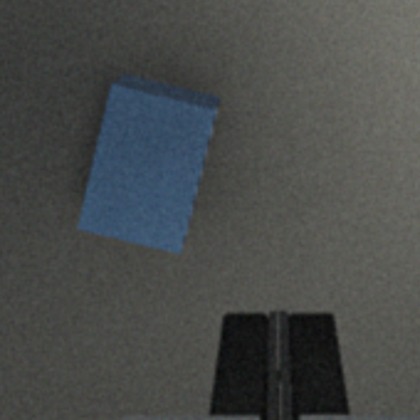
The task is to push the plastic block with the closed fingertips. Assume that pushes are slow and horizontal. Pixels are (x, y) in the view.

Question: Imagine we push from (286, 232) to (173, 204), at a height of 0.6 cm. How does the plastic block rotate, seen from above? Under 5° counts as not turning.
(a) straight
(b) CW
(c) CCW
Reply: b
